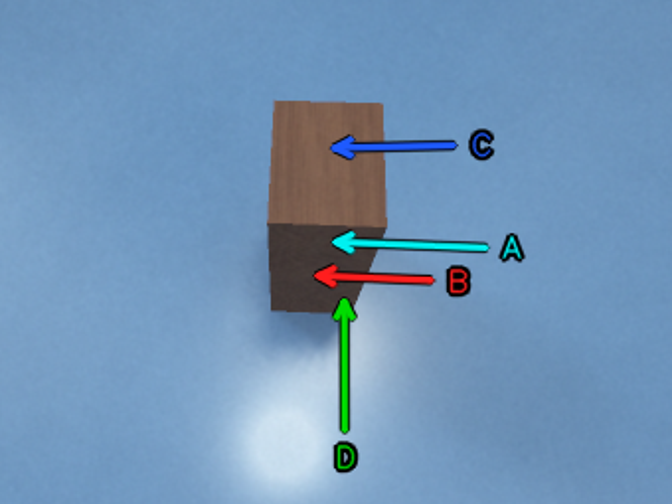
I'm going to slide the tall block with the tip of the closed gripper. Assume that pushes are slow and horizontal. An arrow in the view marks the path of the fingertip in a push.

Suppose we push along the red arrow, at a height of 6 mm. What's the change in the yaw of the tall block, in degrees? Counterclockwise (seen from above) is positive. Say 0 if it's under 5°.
-20
